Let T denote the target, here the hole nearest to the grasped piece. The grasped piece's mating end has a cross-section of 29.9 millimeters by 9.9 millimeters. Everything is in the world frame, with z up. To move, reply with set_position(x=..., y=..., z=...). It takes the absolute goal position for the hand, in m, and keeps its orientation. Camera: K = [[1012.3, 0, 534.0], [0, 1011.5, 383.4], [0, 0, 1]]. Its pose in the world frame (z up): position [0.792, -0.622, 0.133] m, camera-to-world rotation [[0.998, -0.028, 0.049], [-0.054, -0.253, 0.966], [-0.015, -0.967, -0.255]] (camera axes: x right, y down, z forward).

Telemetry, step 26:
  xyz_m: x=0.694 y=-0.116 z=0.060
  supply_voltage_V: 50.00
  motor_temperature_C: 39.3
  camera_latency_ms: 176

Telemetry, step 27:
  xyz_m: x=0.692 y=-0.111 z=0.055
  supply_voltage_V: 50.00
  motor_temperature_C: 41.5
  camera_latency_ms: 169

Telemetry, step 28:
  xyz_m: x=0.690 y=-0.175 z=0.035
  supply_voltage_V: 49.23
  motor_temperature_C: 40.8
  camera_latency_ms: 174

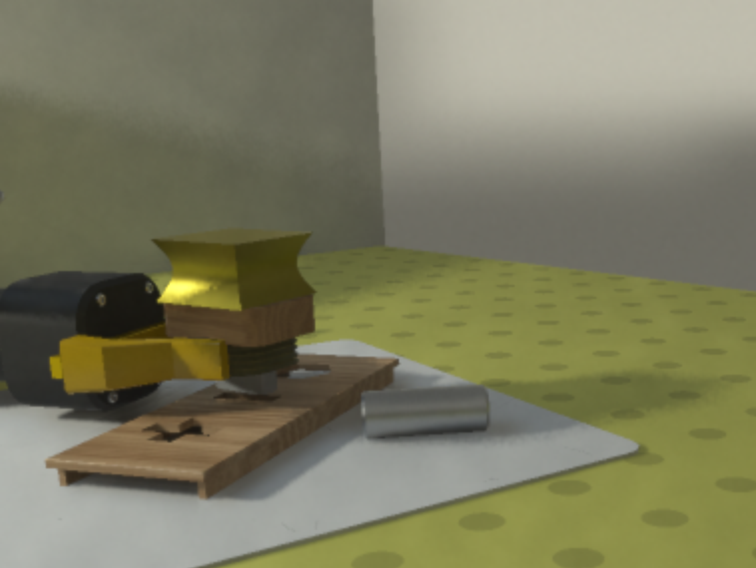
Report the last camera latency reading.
174 ms
